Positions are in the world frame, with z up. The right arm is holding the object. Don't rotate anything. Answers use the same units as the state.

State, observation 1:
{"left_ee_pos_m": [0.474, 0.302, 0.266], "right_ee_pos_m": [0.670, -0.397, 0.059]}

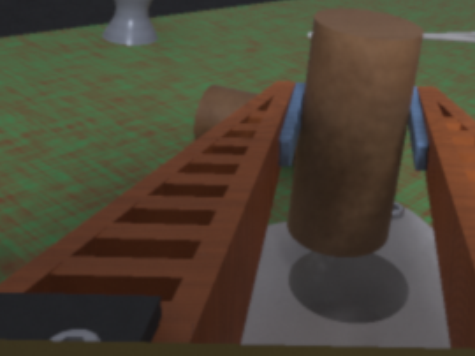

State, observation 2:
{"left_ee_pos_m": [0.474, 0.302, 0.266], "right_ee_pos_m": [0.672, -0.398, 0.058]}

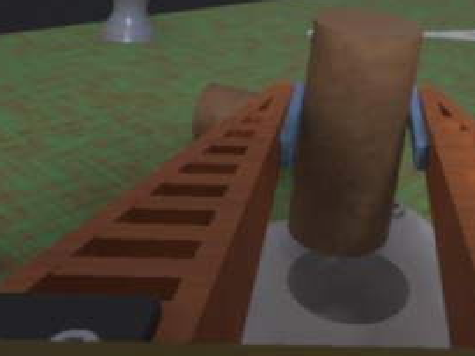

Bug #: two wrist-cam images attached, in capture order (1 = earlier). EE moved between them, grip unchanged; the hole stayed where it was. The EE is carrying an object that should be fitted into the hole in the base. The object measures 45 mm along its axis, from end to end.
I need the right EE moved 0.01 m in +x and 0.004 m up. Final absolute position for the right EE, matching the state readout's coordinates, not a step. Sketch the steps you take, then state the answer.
Now at [0.672, -0.398, 0.058]
Move by [0.010, 0.000, 0.004]
x: 0.672 + 0.010 = 0.682
y: -0.398 + 0.000 = -0.398
z: 0.058 + 0.004 = 0.062
=> [0.682, -0.398, 0.062]
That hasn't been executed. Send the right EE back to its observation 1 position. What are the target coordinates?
[0.670, -0.397, 0.059]
